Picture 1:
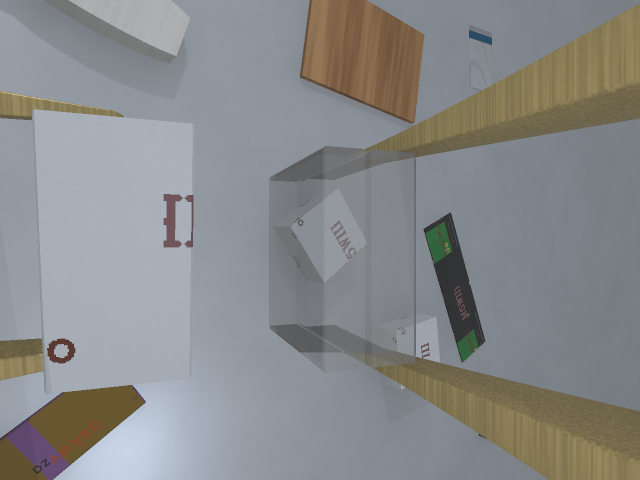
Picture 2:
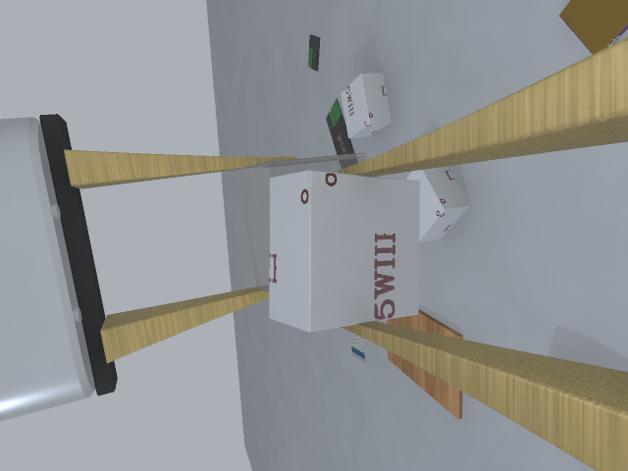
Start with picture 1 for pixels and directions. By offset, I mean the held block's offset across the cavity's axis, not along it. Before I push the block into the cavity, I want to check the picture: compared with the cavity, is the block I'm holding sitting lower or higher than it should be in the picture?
higher
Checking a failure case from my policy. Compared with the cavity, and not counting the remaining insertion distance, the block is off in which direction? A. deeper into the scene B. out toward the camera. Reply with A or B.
B
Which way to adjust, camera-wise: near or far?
Far.
